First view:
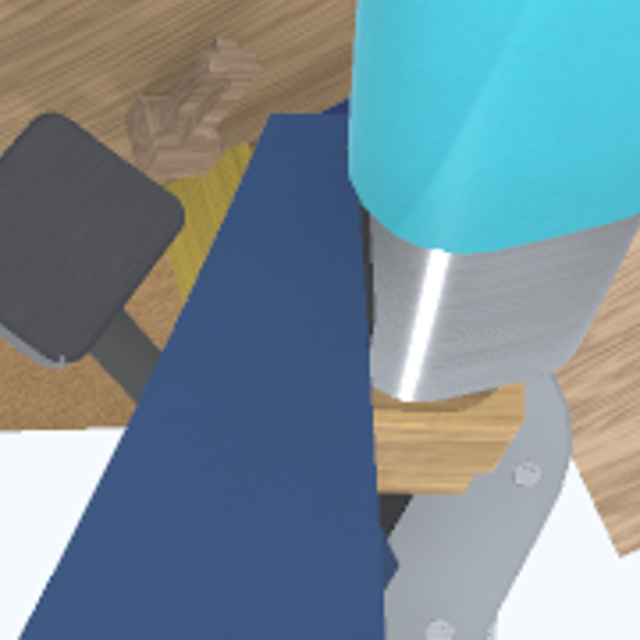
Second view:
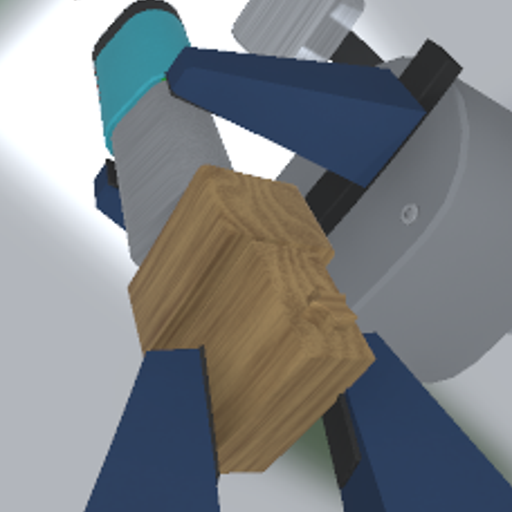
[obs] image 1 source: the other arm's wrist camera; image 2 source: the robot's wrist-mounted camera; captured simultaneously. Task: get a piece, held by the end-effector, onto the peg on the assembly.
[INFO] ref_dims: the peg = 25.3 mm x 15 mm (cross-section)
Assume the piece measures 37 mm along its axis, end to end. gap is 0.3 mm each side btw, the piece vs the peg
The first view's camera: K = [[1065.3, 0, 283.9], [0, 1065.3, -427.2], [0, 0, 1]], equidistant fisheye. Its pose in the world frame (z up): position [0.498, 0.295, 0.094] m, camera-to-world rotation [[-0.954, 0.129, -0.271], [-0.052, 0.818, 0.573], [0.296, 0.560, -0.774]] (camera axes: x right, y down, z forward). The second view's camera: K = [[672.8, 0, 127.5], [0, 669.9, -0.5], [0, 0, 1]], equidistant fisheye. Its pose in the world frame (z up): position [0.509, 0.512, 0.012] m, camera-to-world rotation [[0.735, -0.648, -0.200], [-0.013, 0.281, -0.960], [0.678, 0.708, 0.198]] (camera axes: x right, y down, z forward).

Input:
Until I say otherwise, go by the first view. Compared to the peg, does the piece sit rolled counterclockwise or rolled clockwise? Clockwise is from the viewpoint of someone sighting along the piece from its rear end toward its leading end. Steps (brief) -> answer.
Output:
Across its leading end, its midline runs from x=264, y=341 to x=523, y=356
Matched to the peg, that would run from x=264, y=371 to x=517, y=328
So it's rolled about 16° counterclockwise
So: counterclockwise

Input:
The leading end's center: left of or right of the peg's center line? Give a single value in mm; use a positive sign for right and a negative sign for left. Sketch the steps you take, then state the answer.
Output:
Leading end at x=394, y=352, peg at x=469, y=329
Gap along the axis ≈ 10.2 mm
Pushed straight on, it lands at x=401, y=316
Its miss has a component of 69.3 px left
Scale that way ≈ 9.47 px/mm
Offset = 69.3 / 9.47 = 7.3 mm
So: -7.3

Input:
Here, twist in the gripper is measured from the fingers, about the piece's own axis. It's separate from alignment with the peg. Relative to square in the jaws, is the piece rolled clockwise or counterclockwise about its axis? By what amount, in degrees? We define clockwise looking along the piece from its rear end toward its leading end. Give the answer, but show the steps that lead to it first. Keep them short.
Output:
Across its leading end, its midline runs from x=264, y=341 to x=523, y=356
Square in the fingers, that would run from x=281, y=299 to x=513, y=401
So it's rolled about 24° clockwise
So: clockwise, 24°

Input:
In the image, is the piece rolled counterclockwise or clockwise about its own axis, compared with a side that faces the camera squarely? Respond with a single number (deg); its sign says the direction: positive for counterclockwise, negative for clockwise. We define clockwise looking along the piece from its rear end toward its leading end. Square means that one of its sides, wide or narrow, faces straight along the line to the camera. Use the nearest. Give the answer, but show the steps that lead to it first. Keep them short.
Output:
Across its leading end, its midline runs from x=264, y=341 to x=523, y=356
Square to the camera, that would run from x=269, y=321 to x=521, y=377
So it's rolled about 11° clockwise
So: -11
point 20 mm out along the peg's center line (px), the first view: x=448, y=394
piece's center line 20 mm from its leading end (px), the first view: x=376, y=413
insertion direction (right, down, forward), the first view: [0.00, -0.91, -0.42]
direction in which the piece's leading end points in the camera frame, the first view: [0.04, -0.92, -0.39]
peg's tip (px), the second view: x=187, y=230
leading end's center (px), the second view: x=210, y=240
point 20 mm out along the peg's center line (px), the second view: x=209, y=312
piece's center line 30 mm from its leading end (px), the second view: x=265, y=382
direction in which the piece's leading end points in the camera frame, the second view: [-0.16, -0.39, 0.91]
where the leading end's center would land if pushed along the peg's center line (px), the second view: x=198, y=201

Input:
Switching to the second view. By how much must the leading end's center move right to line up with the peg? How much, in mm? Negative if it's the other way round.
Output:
-3.4

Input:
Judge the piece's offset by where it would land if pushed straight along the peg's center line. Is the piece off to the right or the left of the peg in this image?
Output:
The right
